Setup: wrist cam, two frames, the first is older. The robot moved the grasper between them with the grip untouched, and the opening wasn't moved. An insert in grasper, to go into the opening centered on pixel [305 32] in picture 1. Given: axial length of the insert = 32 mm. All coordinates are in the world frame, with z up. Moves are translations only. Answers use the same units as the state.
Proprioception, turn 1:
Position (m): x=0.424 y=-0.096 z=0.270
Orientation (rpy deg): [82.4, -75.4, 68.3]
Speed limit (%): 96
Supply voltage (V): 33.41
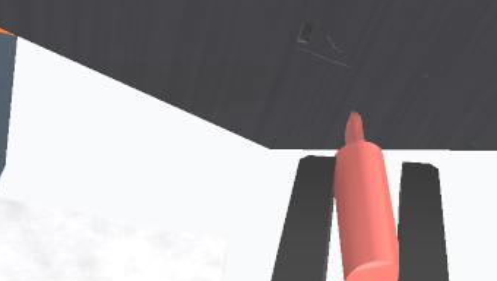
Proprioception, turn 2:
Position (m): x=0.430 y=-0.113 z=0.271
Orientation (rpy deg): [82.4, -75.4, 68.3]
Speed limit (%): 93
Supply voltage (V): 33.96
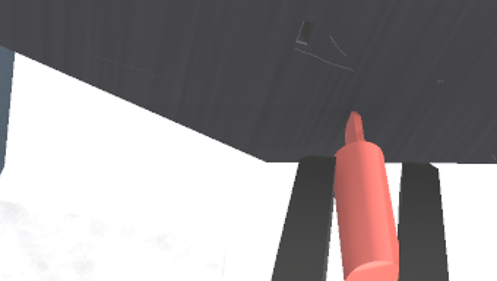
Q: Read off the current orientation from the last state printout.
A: [82.4, -75.4, 68.3]
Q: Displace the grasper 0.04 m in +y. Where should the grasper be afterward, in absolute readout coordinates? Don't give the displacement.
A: x=0.430 y=-0.073 z=0.271
